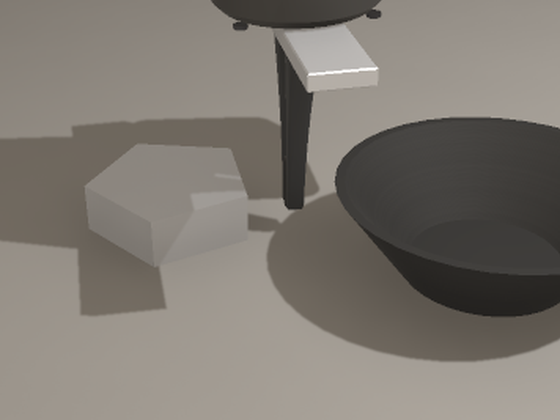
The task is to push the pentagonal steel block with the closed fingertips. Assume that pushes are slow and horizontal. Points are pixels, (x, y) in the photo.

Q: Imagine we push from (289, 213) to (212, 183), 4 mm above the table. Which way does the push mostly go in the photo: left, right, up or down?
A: left

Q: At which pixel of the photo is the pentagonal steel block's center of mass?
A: (171, 199)

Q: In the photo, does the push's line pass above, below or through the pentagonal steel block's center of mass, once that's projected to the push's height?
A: Above it

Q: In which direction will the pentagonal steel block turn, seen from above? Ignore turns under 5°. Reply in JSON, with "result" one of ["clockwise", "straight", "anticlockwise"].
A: {"result": "anticlockwise"}
